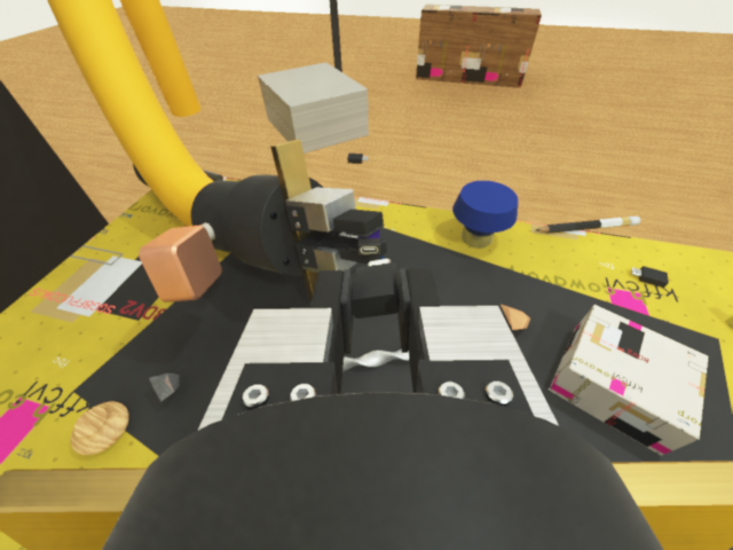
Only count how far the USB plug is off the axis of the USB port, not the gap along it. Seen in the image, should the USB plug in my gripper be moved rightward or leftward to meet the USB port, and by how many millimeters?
Leftward, 4.5 mm

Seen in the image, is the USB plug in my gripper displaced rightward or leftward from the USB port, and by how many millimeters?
Rightward, 4.5 mm

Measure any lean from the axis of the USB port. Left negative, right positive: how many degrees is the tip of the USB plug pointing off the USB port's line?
5°

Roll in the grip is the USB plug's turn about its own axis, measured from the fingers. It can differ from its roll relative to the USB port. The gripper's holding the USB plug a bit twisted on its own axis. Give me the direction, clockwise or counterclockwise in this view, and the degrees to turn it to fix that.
Clockwise, 12°

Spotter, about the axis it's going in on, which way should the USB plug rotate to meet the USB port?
Clockwise

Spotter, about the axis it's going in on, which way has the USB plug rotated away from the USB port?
Counterclockwise

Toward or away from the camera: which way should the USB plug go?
Away from the camera

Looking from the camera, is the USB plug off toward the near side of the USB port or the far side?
Near side
